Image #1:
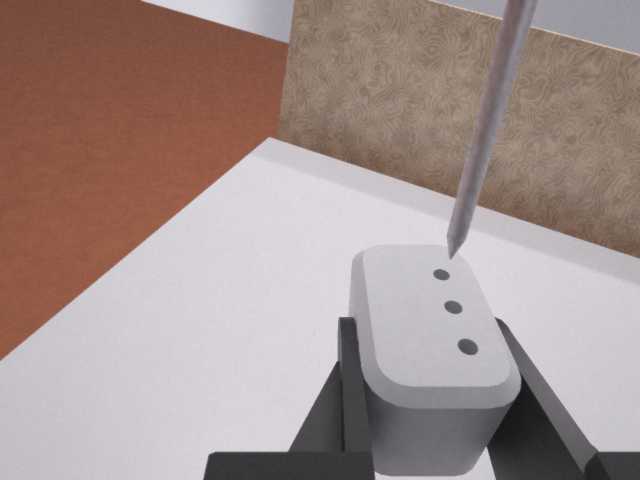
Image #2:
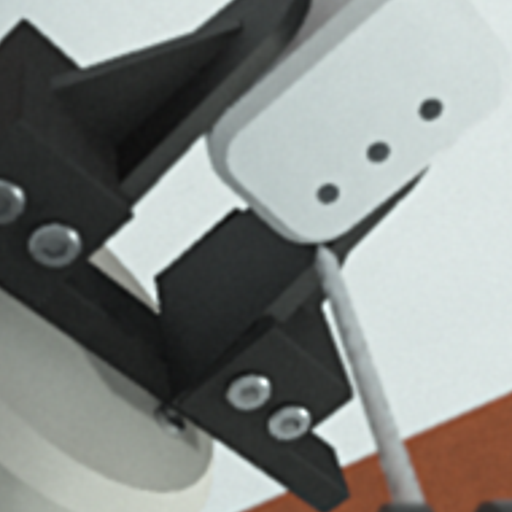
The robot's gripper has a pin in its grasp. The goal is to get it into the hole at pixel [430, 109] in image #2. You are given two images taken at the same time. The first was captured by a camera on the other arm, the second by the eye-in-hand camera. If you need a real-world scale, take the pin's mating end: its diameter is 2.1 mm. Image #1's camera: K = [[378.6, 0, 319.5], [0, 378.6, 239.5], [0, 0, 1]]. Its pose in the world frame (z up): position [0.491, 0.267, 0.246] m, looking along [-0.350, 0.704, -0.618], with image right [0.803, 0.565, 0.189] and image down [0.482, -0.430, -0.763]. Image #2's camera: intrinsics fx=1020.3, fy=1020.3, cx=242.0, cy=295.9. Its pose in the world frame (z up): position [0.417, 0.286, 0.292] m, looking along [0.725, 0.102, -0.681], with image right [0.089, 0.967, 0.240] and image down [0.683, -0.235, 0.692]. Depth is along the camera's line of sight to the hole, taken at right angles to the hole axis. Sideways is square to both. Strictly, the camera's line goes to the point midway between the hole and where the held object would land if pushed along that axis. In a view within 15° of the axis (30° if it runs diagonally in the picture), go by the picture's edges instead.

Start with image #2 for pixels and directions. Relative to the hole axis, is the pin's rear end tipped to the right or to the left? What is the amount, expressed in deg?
0°
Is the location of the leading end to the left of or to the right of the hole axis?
left
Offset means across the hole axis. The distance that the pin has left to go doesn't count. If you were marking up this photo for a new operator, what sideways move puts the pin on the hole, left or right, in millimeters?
Right, 16.5 mm
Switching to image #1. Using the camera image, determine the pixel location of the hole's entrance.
[441, 274]
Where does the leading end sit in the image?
[450, 258]
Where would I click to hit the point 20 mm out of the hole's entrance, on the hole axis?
[469, 172]
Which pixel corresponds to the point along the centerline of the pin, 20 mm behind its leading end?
[501, 76]
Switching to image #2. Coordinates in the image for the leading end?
[320, 245]
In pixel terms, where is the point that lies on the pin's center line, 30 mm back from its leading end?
[393, 458]
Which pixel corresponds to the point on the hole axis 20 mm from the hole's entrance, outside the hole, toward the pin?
[487, 201]
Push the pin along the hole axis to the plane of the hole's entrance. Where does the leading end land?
[291, 162]
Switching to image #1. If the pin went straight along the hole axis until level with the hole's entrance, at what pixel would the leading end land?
[425, 348]
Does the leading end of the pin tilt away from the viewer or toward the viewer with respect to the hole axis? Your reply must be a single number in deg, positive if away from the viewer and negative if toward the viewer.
0
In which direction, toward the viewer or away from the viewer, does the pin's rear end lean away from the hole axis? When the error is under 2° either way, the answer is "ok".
ok
